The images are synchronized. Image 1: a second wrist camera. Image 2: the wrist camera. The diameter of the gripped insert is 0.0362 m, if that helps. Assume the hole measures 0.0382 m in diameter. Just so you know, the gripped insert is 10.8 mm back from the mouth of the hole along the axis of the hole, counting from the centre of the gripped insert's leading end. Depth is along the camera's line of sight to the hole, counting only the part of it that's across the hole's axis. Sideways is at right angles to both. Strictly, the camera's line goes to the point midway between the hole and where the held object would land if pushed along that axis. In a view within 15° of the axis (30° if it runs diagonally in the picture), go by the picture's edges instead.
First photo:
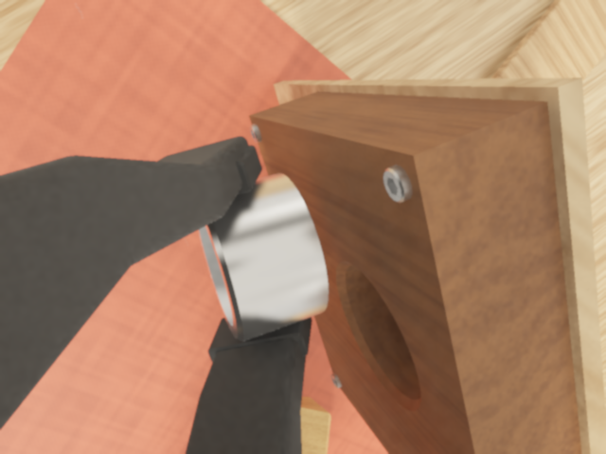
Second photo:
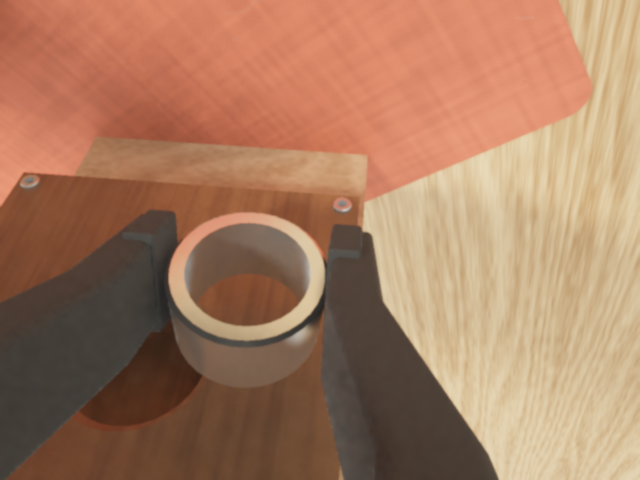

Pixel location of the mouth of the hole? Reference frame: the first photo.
(373, 334)
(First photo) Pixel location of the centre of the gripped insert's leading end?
(297, 243)
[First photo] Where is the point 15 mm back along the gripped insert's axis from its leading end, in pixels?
(239, 261)
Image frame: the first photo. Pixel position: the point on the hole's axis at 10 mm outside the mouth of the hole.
(340, 351)
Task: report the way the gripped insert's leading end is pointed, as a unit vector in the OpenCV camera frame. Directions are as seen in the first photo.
[0.92, -0.28, 0.28]
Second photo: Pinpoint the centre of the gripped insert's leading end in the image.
(248, 319)
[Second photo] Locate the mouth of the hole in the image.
(135, 351)
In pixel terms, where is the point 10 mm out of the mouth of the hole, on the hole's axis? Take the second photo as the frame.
(125, 332)
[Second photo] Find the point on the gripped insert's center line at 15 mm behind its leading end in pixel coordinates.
(248, 286)
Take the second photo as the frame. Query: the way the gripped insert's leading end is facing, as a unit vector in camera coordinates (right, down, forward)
[-0.11, 0.62, 0.78]
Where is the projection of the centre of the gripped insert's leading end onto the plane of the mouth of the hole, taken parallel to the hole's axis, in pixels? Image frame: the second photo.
(252, 339)
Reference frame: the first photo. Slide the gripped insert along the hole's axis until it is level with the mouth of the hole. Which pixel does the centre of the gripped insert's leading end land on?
(335, 227)
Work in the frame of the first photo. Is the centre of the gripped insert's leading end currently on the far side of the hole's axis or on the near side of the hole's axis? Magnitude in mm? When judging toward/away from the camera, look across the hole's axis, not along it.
9.7 mm to the near side
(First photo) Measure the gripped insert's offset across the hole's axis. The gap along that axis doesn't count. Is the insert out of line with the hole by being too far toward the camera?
Yes
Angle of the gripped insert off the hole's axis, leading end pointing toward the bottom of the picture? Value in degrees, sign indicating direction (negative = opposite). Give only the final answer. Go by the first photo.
+5
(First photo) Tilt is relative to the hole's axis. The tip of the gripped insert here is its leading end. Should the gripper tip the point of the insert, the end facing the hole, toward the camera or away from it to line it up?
Toward the camera
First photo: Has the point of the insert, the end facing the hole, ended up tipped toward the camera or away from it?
Away from it
